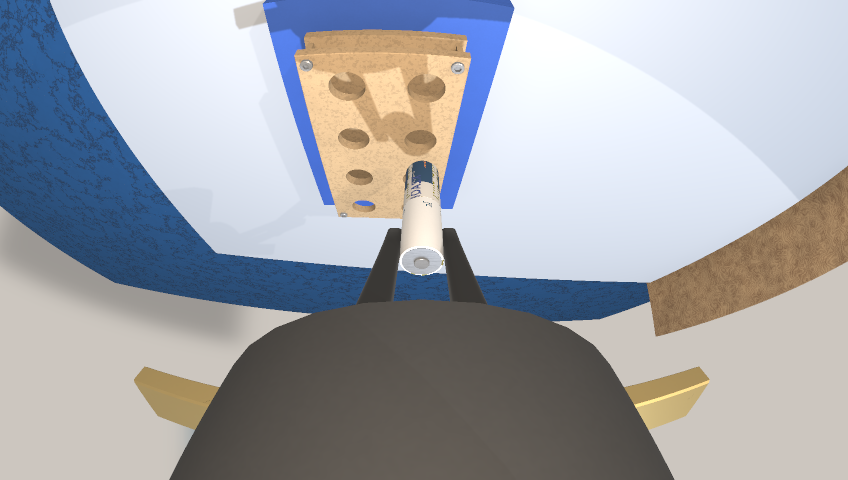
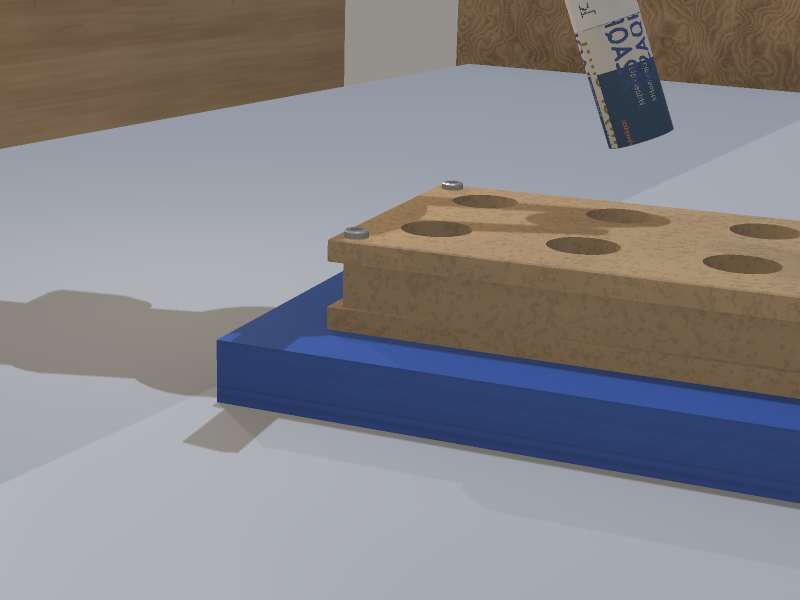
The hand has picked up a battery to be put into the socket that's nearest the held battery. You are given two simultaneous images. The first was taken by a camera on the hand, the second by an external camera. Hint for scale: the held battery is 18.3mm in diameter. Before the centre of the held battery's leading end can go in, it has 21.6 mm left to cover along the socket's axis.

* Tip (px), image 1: (422, 174)
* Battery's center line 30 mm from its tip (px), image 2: (610, 33)
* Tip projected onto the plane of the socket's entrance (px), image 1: (422, 145)
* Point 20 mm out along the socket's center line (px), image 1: (420, 167)
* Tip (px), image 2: (641, 139)
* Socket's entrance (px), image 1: (420, 141)
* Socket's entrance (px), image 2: (620, 215)
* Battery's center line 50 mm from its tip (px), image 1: (421, 236)
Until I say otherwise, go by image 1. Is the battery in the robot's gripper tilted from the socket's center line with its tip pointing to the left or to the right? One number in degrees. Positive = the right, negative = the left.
0
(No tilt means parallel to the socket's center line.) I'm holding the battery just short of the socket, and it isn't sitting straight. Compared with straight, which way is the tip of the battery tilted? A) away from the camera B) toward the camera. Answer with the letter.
A
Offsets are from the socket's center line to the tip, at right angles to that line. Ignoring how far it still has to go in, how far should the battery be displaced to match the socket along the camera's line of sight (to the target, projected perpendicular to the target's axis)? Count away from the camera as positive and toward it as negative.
-4.2 mm
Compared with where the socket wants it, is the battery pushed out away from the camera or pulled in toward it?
Pushed out
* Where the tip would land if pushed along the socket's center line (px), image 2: (635, 216)
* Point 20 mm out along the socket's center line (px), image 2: (625, 144)
